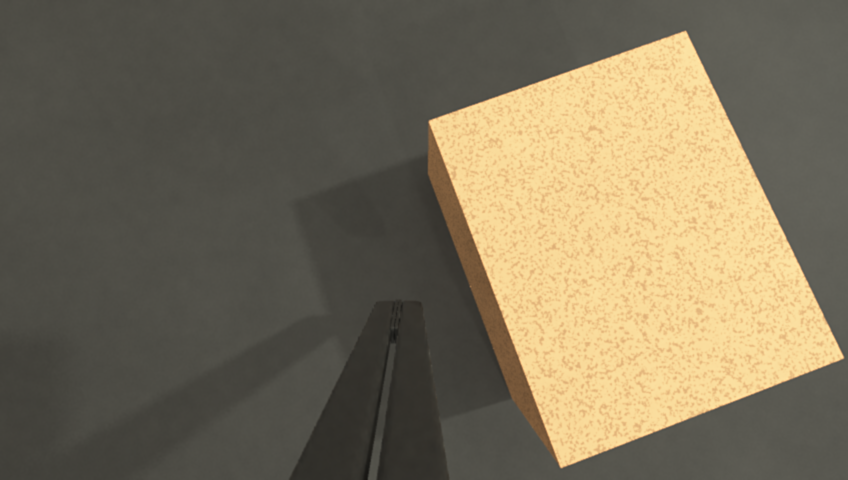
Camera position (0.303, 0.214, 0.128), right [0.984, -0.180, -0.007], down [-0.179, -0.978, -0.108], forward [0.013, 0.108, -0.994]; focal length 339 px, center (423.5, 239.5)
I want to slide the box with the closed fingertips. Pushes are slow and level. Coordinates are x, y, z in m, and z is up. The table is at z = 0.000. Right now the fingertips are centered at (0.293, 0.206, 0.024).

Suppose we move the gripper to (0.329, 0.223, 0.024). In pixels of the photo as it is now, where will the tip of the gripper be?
(505, 231)

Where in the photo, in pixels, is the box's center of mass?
(585, 243)

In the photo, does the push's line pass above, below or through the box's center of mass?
Above it

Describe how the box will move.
It slides, and turns clockwise by about 10° (seen from above).

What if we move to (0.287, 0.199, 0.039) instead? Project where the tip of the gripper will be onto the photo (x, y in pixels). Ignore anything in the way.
(375, 343)
